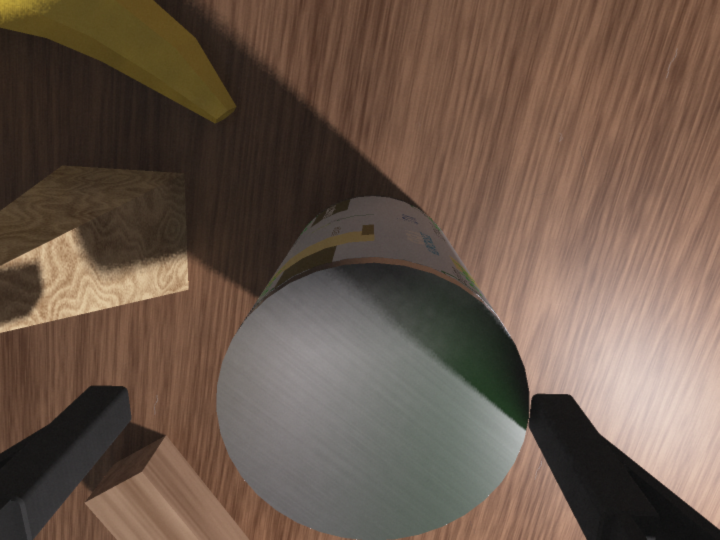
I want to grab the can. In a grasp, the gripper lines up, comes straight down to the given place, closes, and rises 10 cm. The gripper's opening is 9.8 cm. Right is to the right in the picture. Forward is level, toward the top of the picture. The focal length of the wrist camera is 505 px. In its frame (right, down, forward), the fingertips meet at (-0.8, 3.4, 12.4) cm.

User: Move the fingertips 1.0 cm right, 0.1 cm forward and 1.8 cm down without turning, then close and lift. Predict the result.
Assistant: It's held firmly, and lifts cleanly.

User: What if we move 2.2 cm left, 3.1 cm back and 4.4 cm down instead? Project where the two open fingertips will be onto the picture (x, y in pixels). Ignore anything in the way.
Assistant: (135, 416) and (417, 421)

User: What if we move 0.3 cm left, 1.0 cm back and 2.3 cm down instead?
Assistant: (160, 391) and (492, 397)
